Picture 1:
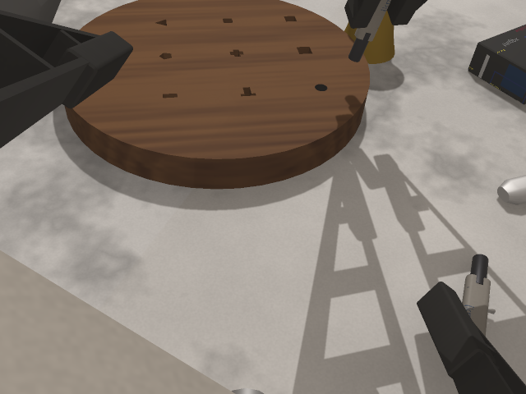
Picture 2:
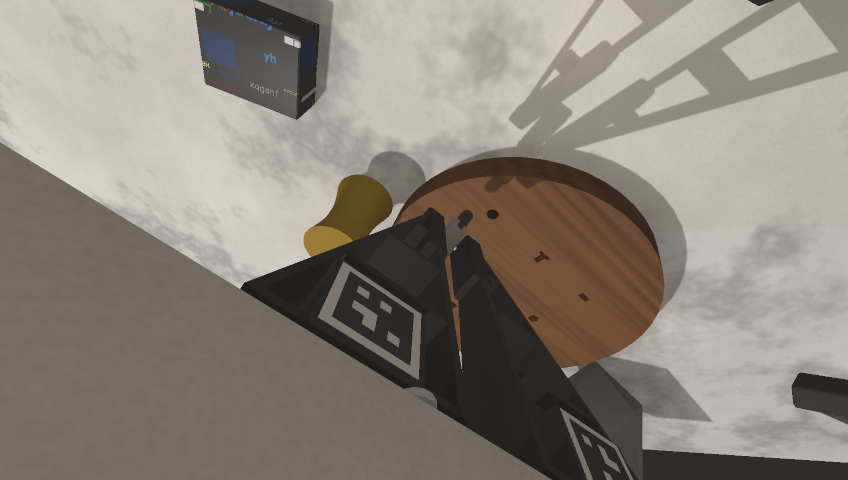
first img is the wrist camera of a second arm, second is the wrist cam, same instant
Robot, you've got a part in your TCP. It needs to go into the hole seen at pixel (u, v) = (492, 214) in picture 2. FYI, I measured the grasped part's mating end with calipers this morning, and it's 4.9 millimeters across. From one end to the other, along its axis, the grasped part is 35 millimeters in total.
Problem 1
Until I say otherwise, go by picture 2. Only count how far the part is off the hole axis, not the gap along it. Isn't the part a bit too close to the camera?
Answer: Yes
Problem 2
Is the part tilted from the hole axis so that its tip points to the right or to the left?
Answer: right
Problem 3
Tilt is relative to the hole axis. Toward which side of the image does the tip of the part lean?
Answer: Right
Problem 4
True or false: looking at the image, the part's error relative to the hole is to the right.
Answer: False
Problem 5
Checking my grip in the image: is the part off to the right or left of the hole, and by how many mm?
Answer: Left, 9.5 mm
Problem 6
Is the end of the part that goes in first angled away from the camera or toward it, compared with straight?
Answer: away
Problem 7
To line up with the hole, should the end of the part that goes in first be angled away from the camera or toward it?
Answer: toward
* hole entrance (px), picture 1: [321, 87]
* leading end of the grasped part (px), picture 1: [353, 58]
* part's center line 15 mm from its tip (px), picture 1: [369, 23]
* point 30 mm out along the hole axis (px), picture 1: [332, 16]
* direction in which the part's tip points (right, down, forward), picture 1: [-0.28, 0.71, 0.65]
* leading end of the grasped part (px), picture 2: [467, 215]
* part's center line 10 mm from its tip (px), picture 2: [457, 227]
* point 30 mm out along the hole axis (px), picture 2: [480, 265]
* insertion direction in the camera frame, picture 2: [0.26, -0.65, 0.71]
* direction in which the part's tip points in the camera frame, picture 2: [0.43, -0.50, 0.76]
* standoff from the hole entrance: 12.5 mm
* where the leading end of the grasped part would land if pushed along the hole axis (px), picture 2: [473, 196]
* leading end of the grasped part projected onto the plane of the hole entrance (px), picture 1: [348, 86]
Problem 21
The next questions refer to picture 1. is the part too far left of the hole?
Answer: no
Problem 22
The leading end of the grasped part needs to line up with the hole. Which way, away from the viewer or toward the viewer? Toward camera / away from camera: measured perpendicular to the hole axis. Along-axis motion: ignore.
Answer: toward
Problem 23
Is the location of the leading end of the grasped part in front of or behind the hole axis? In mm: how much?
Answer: 4.0 mm behind
